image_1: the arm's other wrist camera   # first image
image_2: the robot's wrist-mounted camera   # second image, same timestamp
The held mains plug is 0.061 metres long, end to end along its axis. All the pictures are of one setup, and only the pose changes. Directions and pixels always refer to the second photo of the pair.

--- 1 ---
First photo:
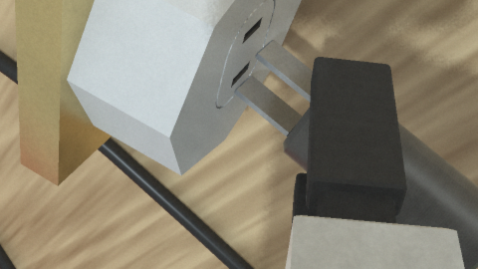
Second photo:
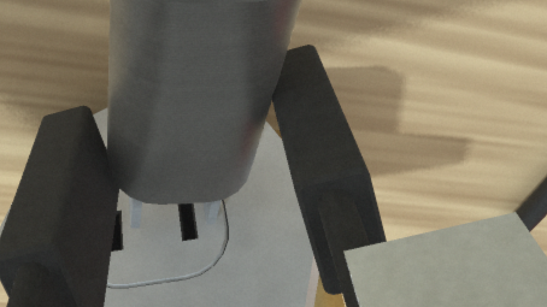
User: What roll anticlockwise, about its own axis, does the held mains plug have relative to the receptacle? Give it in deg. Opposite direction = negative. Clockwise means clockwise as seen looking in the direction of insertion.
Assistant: 0
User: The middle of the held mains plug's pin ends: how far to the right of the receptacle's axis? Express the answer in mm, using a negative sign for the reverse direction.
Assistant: 4.0
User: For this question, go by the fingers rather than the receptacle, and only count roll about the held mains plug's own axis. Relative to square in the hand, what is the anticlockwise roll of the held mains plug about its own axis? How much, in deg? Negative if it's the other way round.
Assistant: -2

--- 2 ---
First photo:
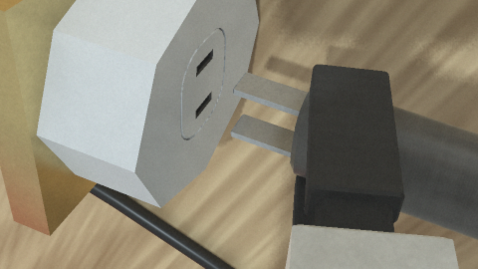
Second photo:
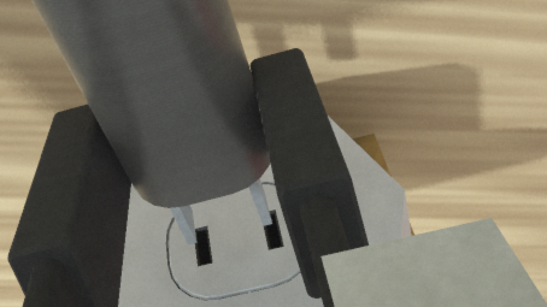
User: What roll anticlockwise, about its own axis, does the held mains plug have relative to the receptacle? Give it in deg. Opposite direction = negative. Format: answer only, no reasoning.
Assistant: 1
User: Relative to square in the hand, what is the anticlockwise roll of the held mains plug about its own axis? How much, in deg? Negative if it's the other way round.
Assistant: 1

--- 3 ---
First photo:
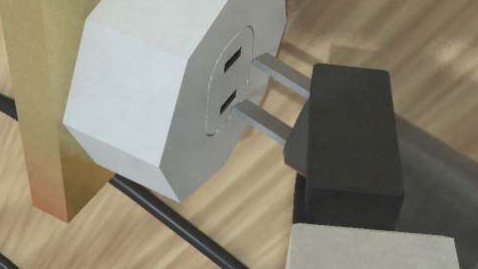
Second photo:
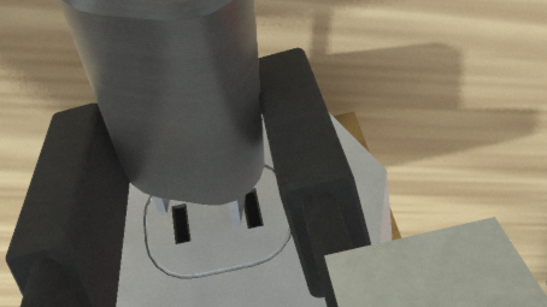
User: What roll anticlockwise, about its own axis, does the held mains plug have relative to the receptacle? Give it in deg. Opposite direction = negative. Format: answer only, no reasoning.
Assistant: -19
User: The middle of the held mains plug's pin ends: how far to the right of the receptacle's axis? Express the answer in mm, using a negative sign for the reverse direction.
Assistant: -1.4
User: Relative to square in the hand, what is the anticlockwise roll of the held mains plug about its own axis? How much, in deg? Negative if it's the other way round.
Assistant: -20
